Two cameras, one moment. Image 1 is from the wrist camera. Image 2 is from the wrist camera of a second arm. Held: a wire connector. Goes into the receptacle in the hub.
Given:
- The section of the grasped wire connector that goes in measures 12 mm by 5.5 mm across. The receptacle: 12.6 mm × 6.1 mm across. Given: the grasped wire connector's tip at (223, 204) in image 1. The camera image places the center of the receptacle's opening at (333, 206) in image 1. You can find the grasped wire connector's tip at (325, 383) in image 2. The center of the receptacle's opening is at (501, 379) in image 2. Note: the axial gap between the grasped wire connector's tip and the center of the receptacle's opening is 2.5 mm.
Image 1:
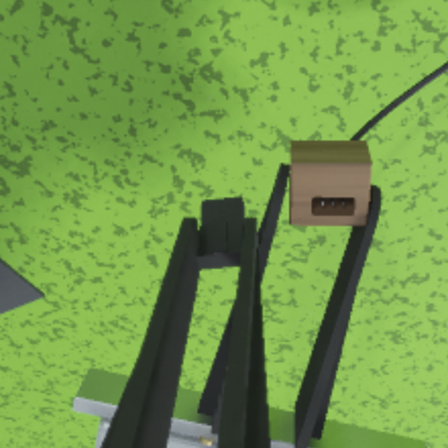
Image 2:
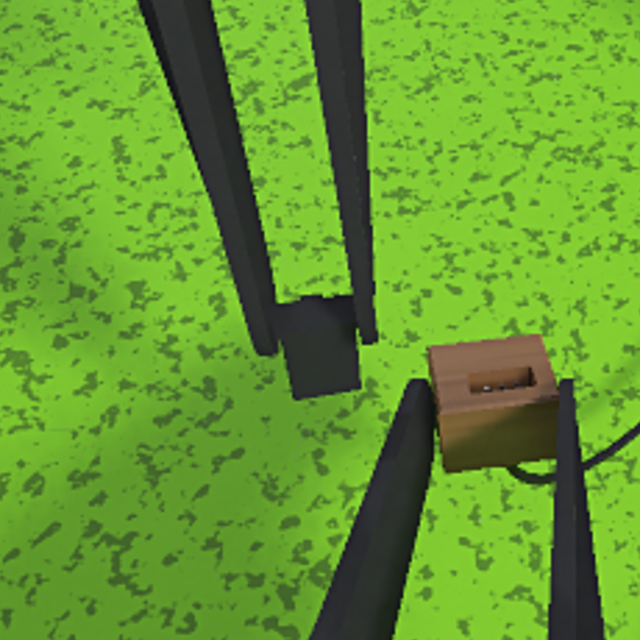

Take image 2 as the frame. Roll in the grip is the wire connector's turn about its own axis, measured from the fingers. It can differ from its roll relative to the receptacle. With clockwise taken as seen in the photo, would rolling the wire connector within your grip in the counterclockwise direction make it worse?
Yes

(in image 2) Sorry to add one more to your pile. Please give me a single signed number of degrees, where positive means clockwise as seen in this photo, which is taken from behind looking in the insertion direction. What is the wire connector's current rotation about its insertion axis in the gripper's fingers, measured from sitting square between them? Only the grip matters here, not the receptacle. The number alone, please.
-6

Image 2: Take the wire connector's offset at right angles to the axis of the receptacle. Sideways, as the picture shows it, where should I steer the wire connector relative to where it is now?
Further right

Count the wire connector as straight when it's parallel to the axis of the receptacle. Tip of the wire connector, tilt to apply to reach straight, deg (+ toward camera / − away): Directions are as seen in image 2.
18°

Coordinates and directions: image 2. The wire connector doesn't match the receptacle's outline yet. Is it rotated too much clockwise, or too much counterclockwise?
It's rotated too much counterclockwise.

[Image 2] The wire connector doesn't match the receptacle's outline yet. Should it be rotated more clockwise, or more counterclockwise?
It should be rotated more clockwise.

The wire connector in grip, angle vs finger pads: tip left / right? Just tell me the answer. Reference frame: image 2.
Left
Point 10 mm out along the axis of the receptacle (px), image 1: (335, 224)
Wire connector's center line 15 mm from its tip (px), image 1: (222, 244)
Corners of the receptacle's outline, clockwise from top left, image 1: (311, 196), (355, 197), (354, 215), (311, 215)
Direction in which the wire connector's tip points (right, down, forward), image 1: [-0.03, -0.77, 0.63]
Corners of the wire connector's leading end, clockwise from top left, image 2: (288, 376), (356, 365), (362, 390), (293, 402)
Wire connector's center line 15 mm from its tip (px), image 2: (318, 334)
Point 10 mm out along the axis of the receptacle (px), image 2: (500, 337)
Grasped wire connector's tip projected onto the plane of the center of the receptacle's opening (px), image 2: (327, 394)
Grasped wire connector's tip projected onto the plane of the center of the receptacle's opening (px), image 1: (224, 199)
